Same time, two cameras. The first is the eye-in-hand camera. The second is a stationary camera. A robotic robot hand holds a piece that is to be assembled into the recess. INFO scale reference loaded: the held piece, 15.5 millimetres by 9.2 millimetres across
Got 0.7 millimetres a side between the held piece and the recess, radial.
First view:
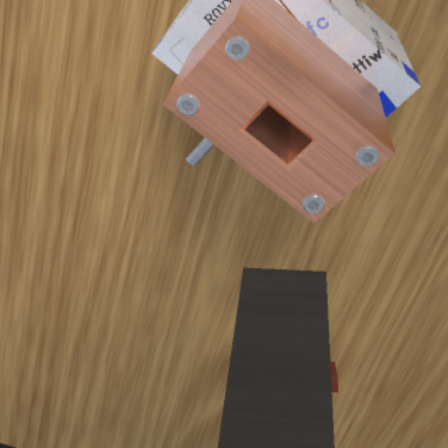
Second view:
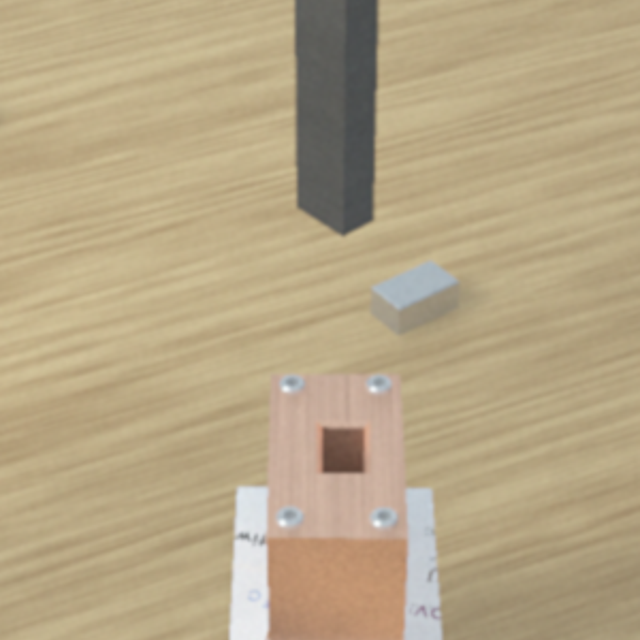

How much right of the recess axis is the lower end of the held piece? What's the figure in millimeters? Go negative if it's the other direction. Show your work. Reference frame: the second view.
Leading end at [334, 214], recess at [343, 446]
Gap along the axis ≈ 67.2 mm
Pushed straight in, it lands at [333, 439]
Its miss has a component of 10.3 px left
Scale that way ≈ 4.11 px/mm
Offset = 10.3 / 4.11 = 2.5 mm
So: -2.5
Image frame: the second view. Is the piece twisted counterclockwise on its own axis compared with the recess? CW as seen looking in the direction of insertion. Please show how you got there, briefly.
Across its leading end, its midline runs from [319, 222] to [350, 206]
Matched to the recess, that would run from [314, 214] to [355, 214]
So it's rolled about 42° counterclockwise
So: Yes
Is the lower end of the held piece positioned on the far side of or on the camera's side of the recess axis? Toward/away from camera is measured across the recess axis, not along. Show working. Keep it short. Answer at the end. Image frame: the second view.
The second view: leading end at [334, 214], recess at [343, 446]
The first view: leading end at [284, 288], recess at [278, 137]
Let g be the gap along the axis, d the offset away from the second view's camera, and s the offset to the right in the second view
s ≈ -2.5 mm
In the second view it looks 51.5 mm out along the axis: 0.74 g + 0.67 d = 51.5
In the first view it looks 3.6 mm across the axis (right is positive): 0.79 d - 0.61 s = 3.6
Solving: g = 67.2 mm, d = 2.6 mm
So: Far side
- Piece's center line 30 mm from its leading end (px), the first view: [278, 417]
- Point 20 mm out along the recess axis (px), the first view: [275, 170]
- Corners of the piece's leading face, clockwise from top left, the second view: [296, 208], [327, 192], [374, 221], [343, 237]
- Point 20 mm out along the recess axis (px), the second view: [344, 384]
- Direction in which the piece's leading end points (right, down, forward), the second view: [0.07, 0.77, 0.64]
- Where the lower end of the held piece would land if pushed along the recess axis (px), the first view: [291, 136]
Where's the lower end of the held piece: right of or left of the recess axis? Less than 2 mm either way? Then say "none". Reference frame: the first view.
Right
